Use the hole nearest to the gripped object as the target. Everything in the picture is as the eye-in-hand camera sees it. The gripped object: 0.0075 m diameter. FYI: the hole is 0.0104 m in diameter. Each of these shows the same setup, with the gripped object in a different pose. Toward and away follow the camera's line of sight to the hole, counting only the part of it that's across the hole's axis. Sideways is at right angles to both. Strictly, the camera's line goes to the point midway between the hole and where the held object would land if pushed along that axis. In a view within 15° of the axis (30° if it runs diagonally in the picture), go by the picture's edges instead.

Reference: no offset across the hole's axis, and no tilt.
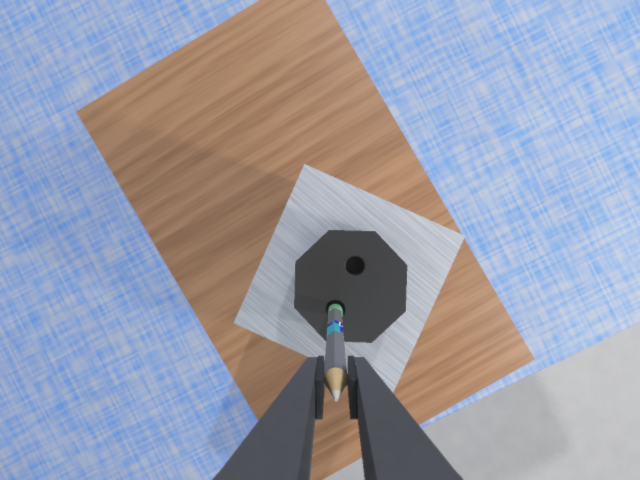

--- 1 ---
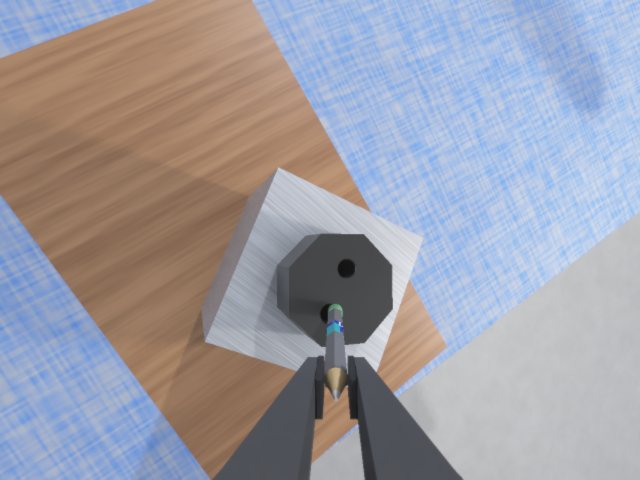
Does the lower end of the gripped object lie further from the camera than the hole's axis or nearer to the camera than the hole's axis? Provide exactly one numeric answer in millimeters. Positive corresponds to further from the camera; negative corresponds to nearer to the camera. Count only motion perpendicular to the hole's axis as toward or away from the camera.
1.6
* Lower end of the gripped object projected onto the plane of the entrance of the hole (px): (334, 310)

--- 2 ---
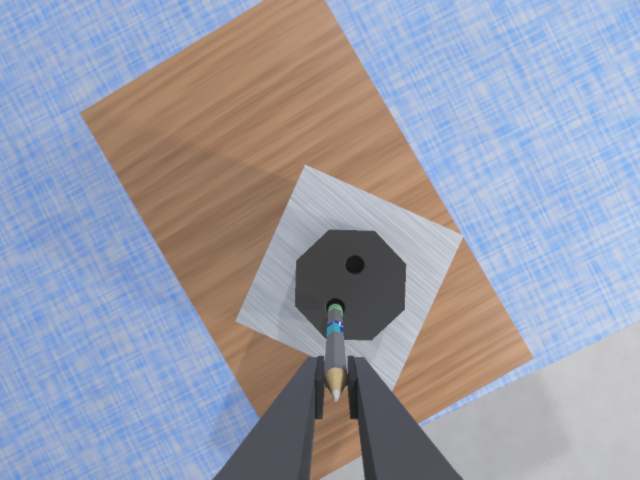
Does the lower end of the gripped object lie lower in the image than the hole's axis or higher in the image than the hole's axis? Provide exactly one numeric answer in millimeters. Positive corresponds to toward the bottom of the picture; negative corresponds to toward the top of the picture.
0.3
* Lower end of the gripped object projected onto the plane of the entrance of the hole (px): (335, 308)

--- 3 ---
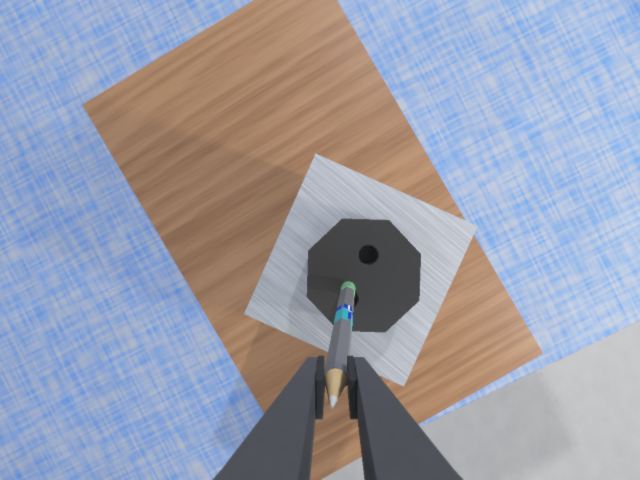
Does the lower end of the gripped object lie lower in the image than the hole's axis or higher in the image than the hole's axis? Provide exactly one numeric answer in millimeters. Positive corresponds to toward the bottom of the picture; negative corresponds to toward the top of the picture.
-6.3
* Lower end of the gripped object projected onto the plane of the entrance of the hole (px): (348, 287)

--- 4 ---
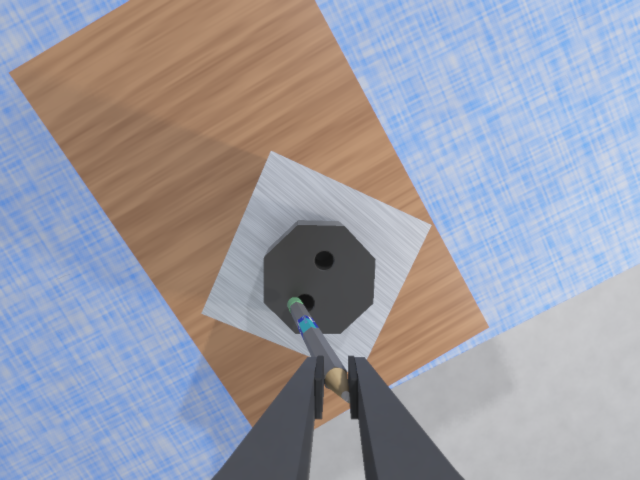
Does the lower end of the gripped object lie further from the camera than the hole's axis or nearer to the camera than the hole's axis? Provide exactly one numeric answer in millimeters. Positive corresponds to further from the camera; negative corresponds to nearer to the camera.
-1.7
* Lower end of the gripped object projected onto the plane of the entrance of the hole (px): (294, 300)
